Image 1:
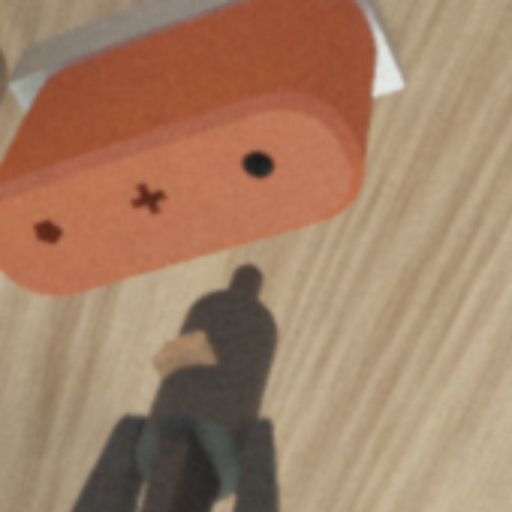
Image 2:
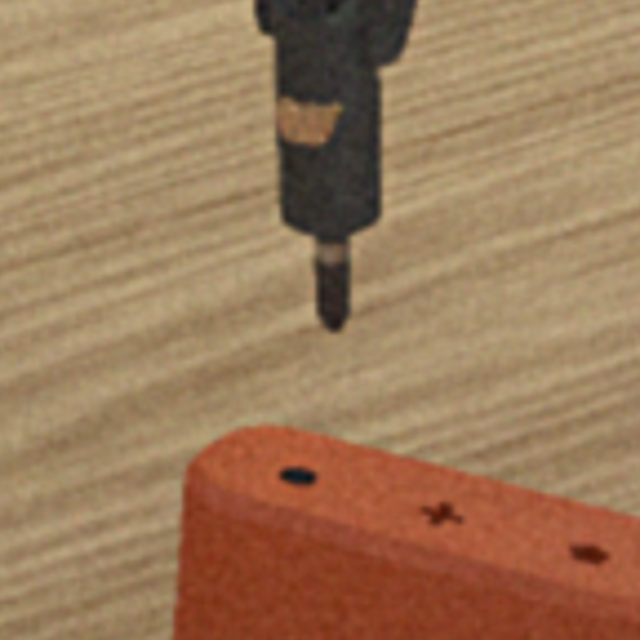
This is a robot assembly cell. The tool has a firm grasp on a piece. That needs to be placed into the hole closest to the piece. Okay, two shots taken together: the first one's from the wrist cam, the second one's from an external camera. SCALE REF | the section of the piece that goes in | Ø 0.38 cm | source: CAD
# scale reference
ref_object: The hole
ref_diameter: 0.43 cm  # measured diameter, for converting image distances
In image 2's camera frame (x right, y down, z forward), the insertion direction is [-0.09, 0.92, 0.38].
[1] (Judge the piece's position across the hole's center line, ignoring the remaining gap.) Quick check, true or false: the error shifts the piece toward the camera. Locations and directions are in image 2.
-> False
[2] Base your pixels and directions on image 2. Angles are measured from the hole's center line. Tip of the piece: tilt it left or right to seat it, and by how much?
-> Left by 6°
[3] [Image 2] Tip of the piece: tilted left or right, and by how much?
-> Right by 6°
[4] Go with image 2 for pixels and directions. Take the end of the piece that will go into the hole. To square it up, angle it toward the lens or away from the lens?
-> Toward the lens
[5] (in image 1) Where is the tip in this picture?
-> [250, 269]
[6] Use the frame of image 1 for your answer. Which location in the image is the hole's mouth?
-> [258, 164]
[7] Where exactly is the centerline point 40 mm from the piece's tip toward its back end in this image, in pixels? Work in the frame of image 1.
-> [184, 478]
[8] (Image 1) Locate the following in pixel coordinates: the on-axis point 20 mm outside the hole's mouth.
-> [234, 263]
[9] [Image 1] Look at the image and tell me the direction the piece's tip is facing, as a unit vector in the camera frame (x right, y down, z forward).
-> [0.05, -0.50, 0.87]
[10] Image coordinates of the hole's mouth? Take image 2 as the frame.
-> [298, 476]
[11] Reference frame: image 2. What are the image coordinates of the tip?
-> [334, 329]
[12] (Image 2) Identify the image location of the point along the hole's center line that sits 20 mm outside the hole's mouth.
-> [314, 303]
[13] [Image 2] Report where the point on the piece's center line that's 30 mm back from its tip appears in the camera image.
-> [327, 70]
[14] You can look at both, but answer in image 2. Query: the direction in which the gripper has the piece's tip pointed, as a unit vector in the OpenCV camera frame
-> [0.02, 0.87, 0.50]
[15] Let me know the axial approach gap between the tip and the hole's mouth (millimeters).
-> 16 mm
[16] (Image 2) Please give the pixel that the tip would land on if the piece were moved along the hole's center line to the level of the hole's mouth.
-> [321, 460]
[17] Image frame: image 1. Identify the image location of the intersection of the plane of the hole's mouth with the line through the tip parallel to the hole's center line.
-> [267, 194]
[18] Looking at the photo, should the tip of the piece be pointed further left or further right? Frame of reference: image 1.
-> It should be pointed further left.
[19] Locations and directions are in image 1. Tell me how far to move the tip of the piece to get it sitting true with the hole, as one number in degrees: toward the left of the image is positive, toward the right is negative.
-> 3°
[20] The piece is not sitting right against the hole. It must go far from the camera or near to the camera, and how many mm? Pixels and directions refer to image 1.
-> Near to the camera, by 4 mm.
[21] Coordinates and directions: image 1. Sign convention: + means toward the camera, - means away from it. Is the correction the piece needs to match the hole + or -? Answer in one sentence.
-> The correction is +.
